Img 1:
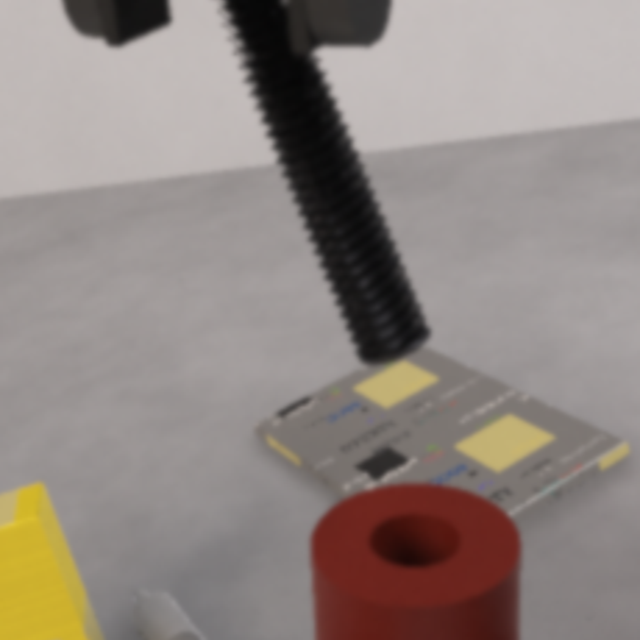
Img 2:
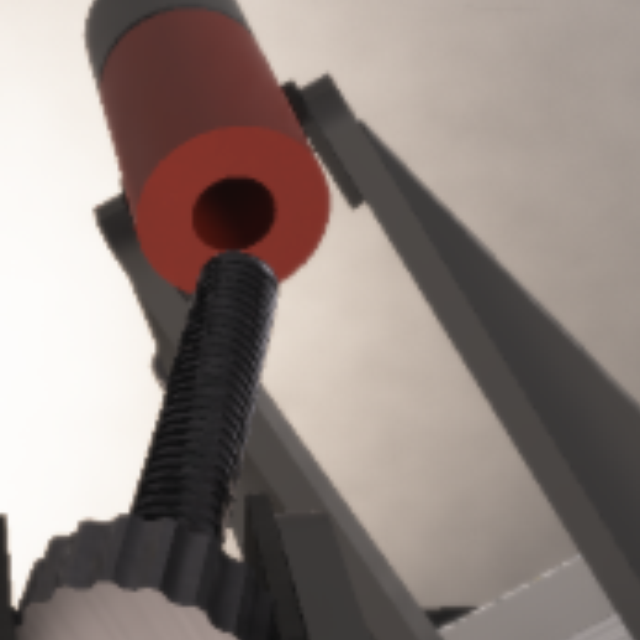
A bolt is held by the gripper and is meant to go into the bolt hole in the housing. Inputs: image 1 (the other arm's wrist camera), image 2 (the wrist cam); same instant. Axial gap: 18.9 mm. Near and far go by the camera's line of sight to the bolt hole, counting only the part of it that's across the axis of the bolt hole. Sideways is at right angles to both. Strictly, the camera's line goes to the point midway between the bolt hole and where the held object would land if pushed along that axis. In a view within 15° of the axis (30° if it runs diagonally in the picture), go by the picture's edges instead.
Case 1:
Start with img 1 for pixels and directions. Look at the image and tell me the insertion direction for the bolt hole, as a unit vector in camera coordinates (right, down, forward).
[0.04, 0.94, 0.35]
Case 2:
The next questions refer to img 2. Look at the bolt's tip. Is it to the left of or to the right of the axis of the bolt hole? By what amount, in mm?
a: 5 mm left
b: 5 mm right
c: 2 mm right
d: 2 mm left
d
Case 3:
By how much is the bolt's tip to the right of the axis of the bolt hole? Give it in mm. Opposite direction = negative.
-2
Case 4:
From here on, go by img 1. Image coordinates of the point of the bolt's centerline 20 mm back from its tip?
(320, 162)
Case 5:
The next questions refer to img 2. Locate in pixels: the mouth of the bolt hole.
(234, 214)
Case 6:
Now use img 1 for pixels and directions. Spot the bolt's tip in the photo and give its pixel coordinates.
(395, 348)
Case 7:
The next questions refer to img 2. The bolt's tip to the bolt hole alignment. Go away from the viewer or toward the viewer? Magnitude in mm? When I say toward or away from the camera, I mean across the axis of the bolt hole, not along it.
away, 5 mm
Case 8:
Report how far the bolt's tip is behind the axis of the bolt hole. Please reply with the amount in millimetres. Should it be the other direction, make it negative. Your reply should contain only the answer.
-5
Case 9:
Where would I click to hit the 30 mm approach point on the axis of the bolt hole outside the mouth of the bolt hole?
(302, 390)
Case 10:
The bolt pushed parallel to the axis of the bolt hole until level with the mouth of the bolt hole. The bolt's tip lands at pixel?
(202, 182)
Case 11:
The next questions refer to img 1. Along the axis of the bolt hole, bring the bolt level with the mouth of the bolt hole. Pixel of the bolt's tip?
(399, 511)
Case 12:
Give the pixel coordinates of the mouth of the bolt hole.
(415, 539)
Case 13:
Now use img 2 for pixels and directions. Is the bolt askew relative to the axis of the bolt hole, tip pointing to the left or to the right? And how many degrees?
right, 20°
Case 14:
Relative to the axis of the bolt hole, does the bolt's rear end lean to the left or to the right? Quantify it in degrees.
left, 20°
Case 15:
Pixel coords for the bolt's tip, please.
(239, 283)
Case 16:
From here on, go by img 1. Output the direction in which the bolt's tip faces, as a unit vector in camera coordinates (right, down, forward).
[0.37, 0.90, 0.22]
